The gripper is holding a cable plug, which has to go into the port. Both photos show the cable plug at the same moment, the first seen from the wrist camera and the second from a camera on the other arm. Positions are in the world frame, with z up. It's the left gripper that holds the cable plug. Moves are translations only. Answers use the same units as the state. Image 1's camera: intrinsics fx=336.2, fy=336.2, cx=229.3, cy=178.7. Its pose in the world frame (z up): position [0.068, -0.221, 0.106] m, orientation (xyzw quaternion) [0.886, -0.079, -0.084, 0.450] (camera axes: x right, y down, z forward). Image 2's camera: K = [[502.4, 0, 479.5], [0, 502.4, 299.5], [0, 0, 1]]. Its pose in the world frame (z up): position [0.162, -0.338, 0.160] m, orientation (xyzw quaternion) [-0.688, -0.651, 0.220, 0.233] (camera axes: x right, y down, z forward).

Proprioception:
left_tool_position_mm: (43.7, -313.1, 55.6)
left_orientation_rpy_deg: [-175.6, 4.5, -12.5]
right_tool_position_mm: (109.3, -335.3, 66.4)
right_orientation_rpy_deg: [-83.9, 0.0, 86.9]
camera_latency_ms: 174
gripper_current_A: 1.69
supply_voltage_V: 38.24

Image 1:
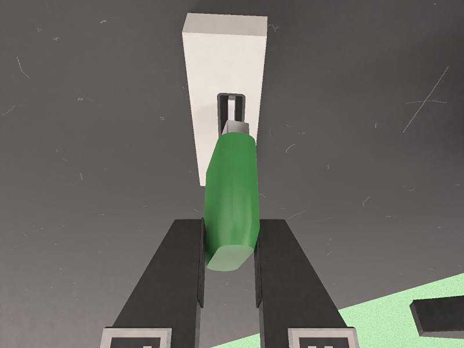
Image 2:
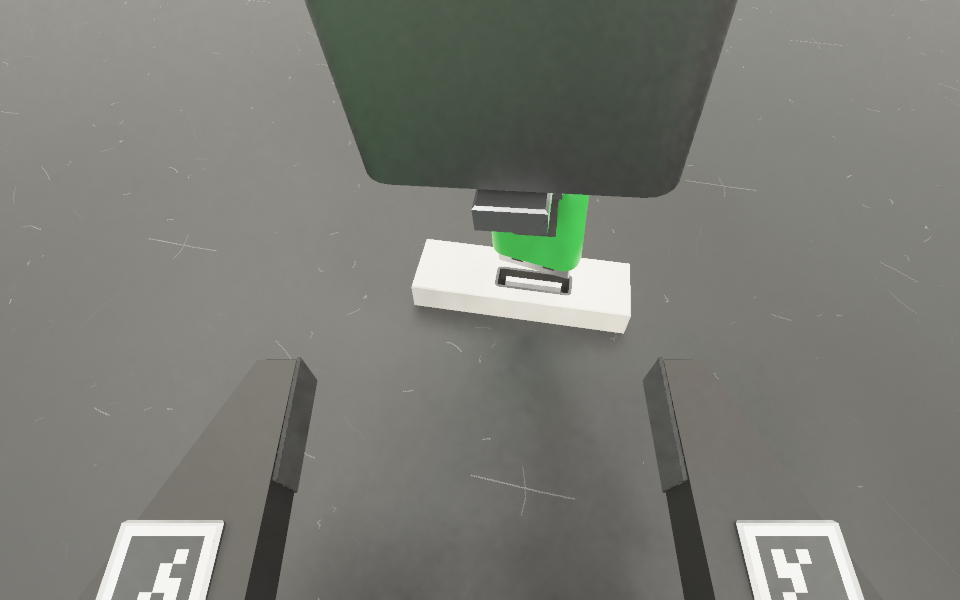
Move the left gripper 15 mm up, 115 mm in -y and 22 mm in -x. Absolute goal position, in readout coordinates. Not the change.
(21.7, -428.1, 70.6)

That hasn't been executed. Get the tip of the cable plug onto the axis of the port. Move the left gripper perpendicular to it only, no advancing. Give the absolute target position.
(43.6, -313.1, 55.6)

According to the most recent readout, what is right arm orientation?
[-83.9, 0.0, 86.9]
